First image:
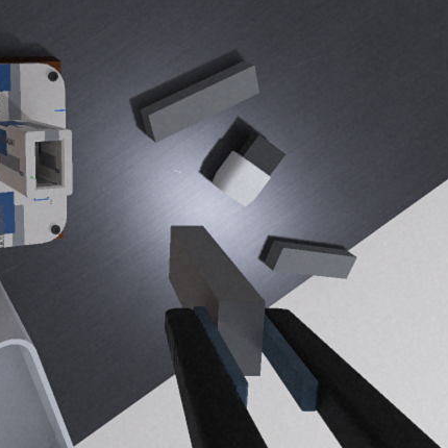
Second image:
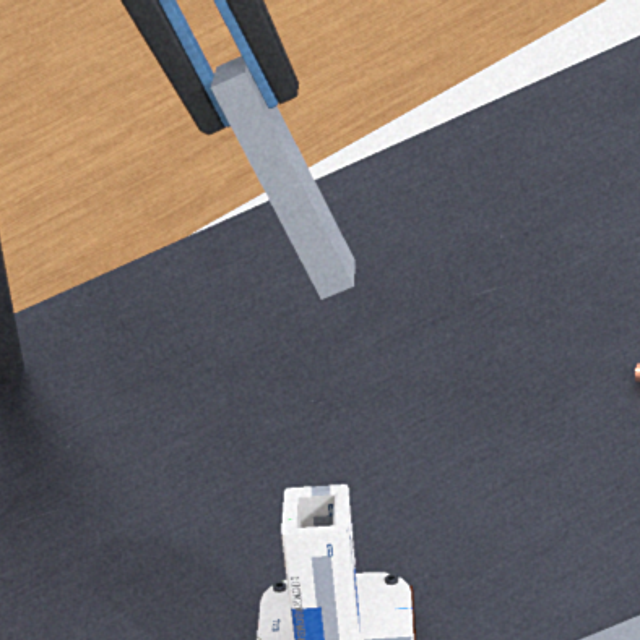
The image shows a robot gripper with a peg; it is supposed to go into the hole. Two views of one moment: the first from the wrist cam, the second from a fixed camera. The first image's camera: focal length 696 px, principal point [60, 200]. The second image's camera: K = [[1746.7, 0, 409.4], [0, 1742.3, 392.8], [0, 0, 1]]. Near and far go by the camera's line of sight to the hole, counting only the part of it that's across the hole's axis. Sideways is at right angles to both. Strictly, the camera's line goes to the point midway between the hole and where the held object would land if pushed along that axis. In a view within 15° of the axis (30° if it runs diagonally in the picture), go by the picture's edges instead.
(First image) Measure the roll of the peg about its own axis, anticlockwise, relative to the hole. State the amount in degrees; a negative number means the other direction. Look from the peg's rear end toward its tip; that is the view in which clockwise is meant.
-1
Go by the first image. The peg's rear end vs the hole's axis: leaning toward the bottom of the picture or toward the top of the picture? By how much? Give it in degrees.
Down, 9°
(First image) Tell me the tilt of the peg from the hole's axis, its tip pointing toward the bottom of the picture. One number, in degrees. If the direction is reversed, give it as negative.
-9
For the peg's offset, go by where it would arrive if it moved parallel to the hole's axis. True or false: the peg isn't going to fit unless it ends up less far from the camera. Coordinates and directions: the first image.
True
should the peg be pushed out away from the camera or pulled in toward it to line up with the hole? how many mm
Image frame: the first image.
pulled in toward the camera, 17.7 mm
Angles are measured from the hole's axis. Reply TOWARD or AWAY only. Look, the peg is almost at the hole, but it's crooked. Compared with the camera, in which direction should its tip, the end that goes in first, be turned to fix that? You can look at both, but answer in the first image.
TOWARD
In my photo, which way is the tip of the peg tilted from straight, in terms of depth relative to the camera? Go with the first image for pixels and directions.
Away from the camera
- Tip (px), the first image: [185, 252]
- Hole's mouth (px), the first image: [49, 164]
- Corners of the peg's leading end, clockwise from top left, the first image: [170, 225], [202, 225], [200, 278], [168, 278]
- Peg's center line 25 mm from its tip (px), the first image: [204, 282]
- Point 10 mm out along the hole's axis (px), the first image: [59, 168]
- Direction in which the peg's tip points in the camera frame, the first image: [0.00, -0.21, 0.98]
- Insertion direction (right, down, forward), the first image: [-0.35, -0.19, 0.92]
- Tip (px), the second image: [338, 279]
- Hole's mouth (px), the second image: [315, 509]
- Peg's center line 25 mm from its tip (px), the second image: [293, 192]
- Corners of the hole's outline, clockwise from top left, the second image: [297, 494], [334, 492], [333, 524], [295, 526]
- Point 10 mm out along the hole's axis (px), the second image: [312, 477]
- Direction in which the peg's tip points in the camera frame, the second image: [0.41, 0.80, 0.44]
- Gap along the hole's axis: 73.7 mm
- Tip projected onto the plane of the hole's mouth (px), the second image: [361, 535]
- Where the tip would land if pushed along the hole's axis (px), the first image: [82, 200]
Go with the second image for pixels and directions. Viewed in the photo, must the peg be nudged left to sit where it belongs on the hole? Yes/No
Yes
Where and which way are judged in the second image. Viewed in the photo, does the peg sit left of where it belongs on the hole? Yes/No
No
